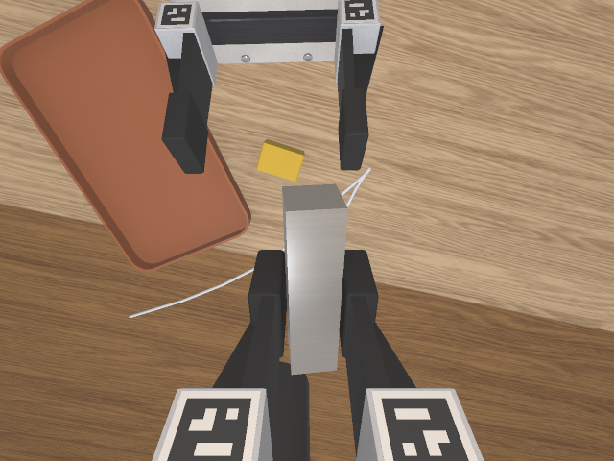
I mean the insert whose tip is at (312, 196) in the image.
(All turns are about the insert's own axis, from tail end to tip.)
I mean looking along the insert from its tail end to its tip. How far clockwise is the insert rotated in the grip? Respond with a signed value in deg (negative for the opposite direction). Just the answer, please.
6.9
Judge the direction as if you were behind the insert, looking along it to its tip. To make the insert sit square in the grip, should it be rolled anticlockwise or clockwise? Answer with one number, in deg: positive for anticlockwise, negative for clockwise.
6.9
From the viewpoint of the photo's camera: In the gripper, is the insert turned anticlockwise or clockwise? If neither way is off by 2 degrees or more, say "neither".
Anticlockwise
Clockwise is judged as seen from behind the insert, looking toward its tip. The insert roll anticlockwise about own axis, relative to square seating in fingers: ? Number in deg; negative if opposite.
-6.9
